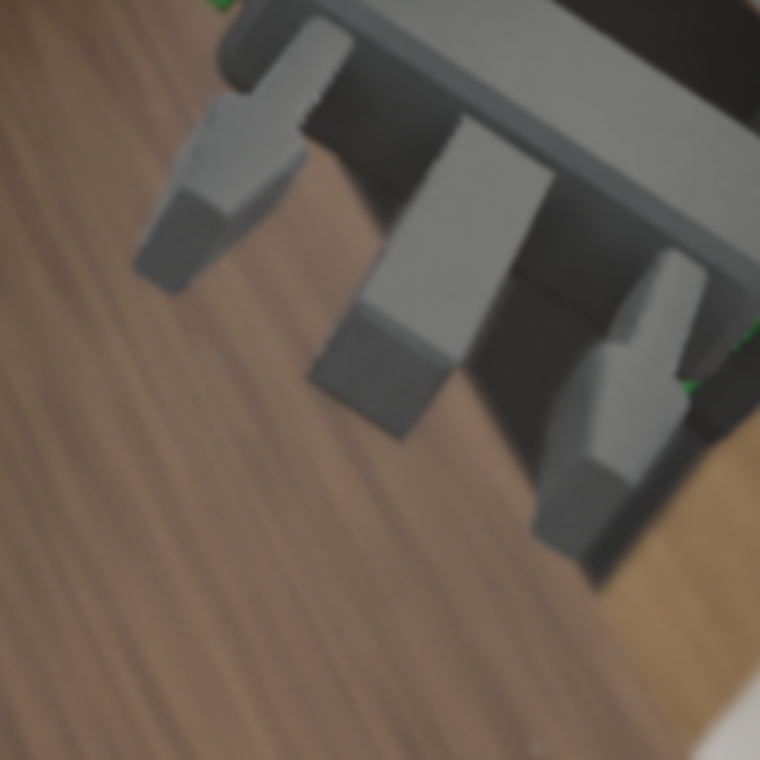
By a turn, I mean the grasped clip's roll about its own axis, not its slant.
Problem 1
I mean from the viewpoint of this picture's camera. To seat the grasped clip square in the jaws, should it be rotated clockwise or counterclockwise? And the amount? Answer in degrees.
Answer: clockwise, 9°
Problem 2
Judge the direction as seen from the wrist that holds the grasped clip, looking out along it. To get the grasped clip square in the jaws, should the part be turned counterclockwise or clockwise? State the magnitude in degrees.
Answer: counterclockwise, 9°
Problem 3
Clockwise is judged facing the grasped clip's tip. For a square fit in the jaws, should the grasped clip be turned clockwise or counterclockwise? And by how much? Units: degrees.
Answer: clockwise, 9°
